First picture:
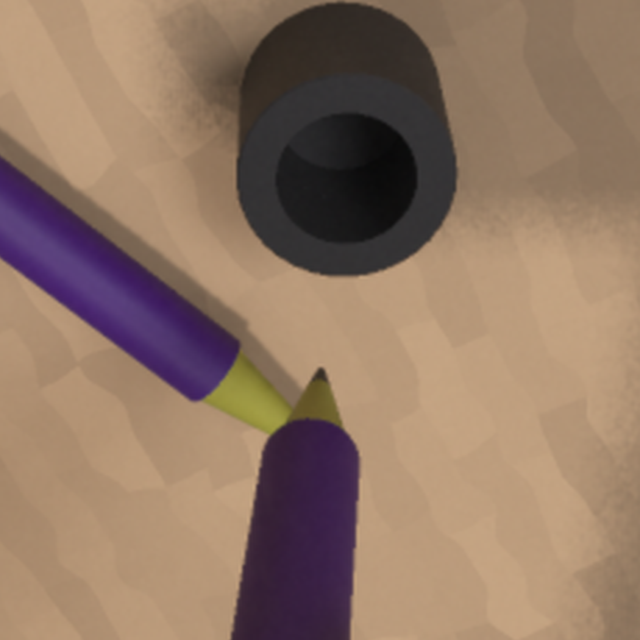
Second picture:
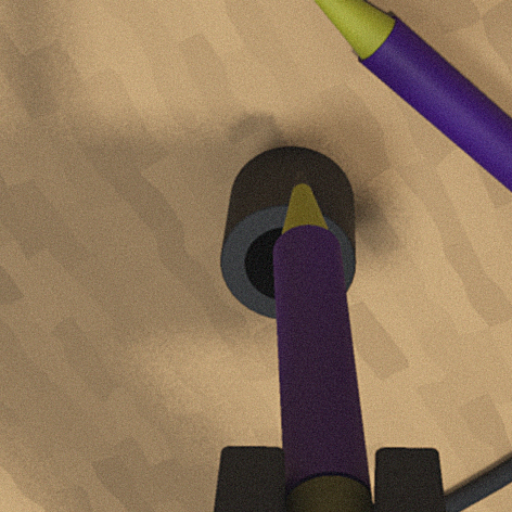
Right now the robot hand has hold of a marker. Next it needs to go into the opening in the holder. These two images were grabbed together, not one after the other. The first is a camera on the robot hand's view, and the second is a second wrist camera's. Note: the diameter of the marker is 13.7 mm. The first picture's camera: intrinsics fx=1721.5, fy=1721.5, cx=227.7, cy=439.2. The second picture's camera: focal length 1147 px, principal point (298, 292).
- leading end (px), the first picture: (321, 371)
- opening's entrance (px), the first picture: (346, 179)
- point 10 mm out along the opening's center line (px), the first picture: (348, 208)
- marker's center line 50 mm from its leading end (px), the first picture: (302, 536)
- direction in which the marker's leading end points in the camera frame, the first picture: [0.10, -0.46, 0.89]
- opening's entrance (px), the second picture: (288, 265)
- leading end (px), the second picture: (300, 173)
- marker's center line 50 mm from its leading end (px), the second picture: (312, 316)
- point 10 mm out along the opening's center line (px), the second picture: (286, 287)
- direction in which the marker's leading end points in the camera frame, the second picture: [-0.04, -0.61, 0.79]
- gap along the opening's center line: 7.7 mm
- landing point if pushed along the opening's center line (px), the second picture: (301, 158)
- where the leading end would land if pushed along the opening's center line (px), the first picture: (320, 346)
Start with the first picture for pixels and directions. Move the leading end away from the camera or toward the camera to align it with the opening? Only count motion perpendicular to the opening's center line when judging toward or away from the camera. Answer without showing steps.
toward
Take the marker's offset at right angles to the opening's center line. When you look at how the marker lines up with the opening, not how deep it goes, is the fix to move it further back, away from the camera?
No
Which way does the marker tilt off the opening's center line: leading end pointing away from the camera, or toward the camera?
away
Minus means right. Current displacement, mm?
5.4 mm
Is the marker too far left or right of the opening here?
left
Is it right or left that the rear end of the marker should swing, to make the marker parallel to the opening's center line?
right
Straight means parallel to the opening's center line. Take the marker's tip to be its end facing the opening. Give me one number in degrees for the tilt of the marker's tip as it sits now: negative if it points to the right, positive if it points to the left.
-3.6°
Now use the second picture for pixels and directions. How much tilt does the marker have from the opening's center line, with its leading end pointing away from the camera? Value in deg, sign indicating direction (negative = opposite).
-5.1
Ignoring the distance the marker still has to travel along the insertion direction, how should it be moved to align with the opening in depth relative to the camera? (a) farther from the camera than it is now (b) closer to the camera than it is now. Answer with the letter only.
a
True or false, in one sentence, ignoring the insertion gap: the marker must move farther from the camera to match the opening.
True, it must move farther from the camera.
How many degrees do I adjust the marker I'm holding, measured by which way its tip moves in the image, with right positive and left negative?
4.3°
